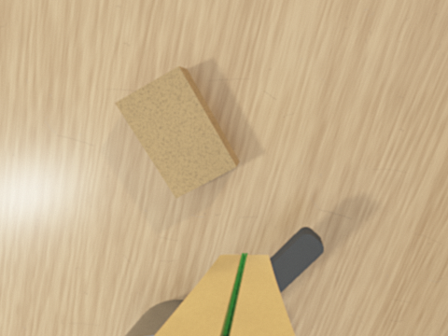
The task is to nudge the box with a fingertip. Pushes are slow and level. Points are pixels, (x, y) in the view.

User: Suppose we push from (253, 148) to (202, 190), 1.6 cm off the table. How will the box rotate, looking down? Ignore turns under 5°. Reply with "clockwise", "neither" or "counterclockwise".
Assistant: clockwise
